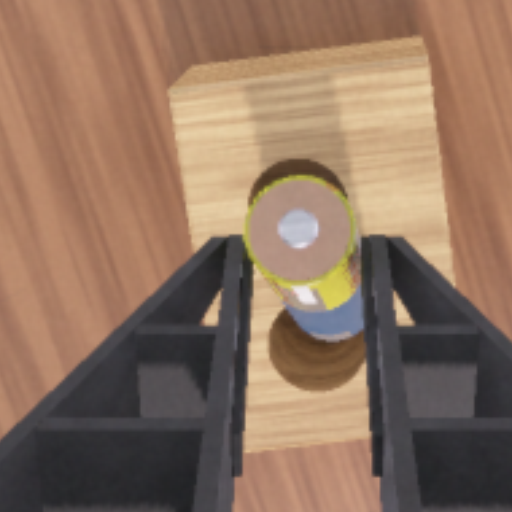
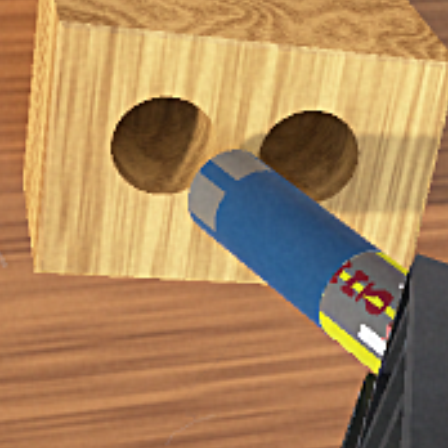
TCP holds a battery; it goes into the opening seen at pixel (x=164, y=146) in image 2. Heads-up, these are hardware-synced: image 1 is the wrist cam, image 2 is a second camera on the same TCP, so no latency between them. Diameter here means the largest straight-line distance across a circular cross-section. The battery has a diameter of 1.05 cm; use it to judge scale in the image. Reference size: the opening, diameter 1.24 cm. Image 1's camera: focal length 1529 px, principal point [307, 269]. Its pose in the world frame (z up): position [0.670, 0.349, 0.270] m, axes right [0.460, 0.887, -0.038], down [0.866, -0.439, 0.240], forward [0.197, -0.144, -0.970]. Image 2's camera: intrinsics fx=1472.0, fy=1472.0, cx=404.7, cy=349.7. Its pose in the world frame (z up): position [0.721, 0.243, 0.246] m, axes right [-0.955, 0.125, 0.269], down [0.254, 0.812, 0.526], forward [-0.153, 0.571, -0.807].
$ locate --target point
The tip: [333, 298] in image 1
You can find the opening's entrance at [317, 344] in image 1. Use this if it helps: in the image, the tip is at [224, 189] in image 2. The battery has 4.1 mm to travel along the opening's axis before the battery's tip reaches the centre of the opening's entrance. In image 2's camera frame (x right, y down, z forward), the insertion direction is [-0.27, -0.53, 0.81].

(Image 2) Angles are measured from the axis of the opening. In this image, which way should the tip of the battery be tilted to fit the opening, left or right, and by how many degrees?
Right, 21 degrees
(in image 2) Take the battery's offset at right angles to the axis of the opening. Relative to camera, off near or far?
Far
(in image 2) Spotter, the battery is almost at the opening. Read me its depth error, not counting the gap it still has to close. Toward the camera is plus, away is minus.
-5.6 mm
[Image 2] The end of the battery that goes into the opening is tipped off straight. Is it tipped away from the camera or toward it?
toward
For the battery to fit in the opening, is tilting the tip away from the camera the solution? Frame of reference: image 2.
Yes
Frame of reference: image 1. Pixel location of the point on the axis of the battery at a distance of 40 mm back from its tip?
[303, 237]
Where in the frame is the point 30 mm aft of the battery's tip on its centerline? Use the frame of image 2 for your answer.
[381, 313]
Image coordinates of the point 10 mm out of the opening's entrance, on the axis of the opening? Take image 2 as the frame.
[177, 183]
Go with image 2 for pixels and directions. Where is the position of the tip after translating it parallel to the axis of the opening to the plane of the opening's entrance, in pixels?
[218, 174]
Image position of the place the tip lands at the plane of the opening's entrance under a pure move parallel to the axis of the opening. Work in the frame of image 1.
[333, 289]
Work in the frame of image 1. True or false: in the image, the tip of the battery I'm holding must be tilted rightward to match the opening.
False
